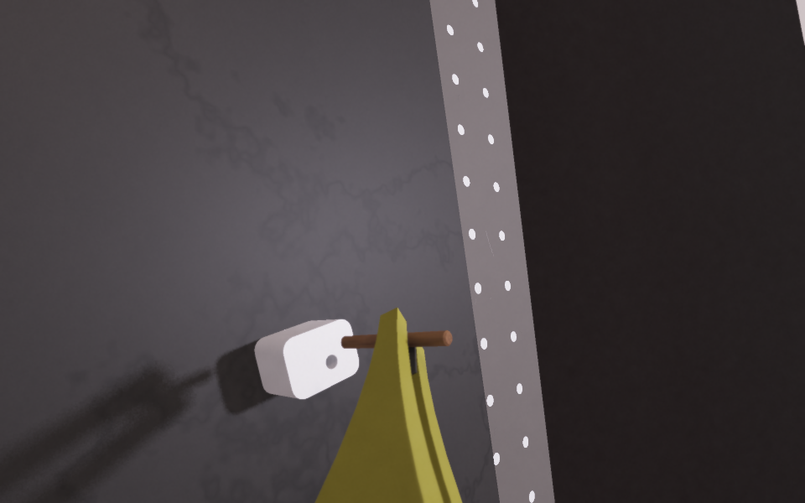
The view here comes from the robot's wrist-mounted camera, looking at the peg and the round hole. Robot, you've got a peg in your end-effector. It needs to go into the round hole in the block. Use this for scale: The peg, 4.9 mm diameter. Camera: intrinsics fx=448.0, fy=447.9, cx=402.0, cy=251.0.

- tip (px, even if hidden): (344, 342)
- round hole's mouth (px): (331, 361)
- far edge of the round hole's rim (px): (337, 362)
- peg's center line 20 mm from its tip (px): (382, 340)
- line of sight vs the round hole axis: 35.9°
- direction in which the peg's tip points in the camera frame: [-0.76, 0.16, 0.63]
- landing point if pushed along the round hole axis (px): (310, 342)
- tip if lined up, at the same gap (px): (366, 364)

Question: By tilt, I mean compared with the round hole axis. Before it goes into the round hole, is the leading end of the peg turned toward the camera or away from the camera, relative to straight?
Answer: toward

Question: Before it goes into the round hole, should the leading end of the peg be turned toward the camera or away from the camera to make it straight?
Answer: away

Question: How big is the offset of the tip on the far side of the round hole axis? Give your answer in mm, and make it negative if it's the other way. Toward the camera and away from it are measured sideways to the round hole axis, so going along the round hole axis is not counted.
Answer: -11.4

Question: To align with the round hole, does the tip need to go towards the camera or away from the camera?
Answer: away

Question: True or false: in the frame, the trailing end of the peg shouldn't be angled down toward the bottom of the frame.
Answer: False

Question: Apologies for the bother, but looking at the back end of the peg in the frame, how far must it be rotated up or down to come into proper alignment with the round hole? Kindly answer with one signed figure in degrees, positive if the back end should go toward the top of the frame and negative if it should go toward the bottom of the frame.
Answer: -2.2°
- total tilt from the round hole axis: 5.4°
